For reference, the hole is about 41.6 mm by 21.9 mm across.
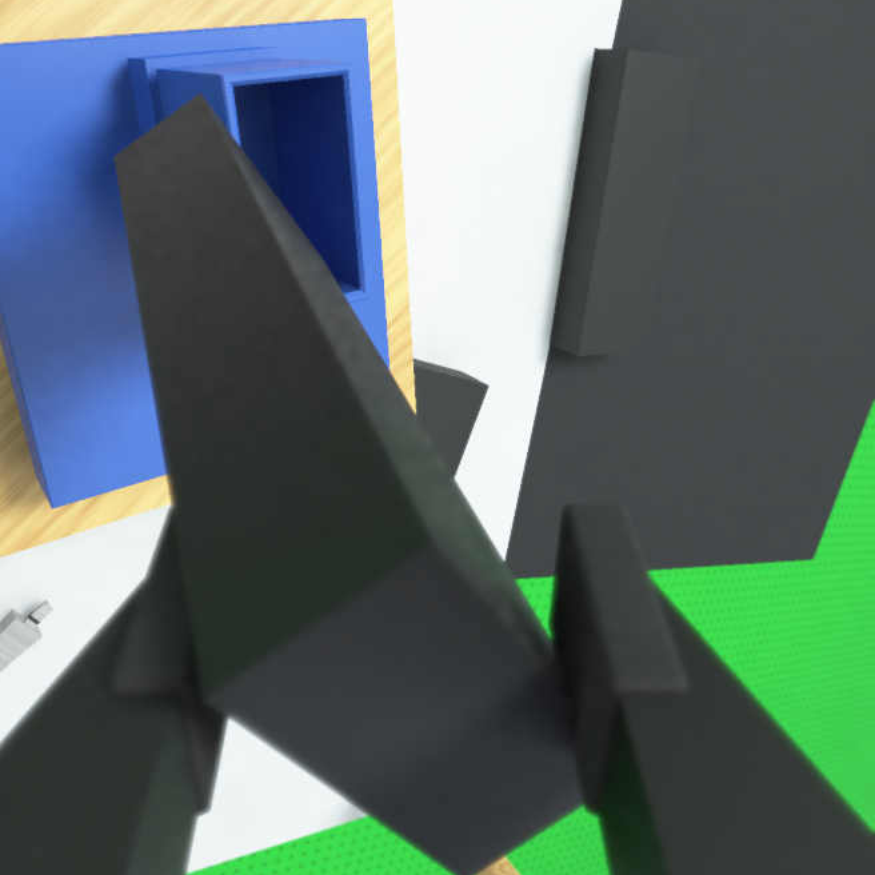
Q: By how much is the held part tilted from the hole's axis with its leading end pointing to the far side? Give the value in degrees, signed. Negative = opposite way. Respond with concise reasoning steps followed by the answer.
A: Leading end at x=225, y=211
50 mm back along its center line: x=281, y=342
If it were straight, that would be at x=359, y=269
The difference has a component of 42.6 px to the near side
At about 6.53 px/mm, that's 42.6 / 6.53 = 6.5 mm
Its tail end leans asin(6.5 / 50) = 7° that way, so its leading end points to the far side
Answer: 7

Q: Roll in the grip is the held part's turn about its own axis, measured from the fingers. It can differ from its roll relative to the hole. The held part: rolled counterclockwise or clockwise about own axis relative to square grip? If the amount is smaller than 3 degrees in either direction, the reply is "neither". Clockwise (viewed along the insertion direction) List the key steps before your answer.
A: Across its leading end, its midline runs from x=185, y=241 to x=266, y=182
Square in the fingers, that would run from x=174, y=217 to x=275, y=206
So it's rolled about 31° counterclockwise
Answer: Counterclockwise

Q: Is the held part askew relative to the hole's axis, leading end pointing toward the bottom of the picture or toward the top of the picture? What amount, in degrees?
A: Up, 15 degrees

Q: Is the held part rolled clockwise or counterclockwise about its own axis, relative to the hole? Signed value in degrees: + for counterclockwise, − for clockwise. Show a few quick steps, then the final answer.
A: Across its leading end, its midline runs from x=185, y=241 to x=266, y=182
Matched to the hole, that would run from x=174, y=216 to x=275, y=206
So it's rolled about 31° counterclockwise
Answer: 31

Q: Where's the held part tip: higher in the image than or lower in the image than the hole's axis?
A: Lower

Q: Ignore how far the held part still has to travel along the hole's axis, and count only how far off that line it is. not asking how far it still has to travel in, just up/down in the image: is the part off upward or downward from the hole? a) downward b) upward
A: a

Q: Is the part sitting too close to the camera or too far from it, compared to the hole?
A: Too close

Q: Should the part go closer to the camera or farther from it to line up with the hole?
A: Farther
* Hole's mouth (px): x=303, y=196
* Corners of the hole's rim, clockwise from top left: x=234, y=86, x=345, y=74, x=362, y=290, x=263, y=313
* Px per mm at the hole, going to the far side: 4.8
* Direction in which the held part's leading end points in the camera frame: [-0.30, -0.53, 0.79]
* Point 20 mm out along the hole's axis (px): x=353, y=213
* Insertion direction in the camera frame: [-0.51, -0.33, 0.79]
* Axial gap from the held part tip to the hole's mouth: 3.0 mm
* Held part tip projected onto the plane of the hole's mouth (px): x=219, y=209
